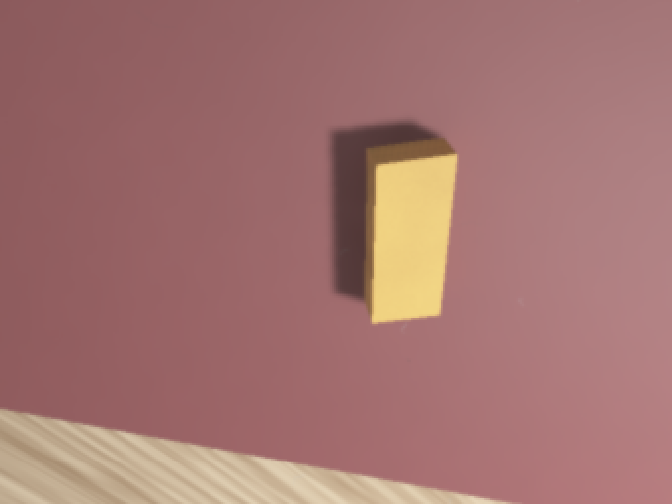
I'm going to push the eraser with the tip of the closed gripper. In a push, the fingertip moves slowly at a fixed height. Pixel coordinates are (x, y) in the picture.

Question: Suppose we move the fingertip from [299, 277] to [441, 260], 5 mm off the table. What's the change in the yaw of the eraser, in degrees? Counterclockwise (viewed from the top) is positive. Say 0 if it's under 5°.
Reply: 46
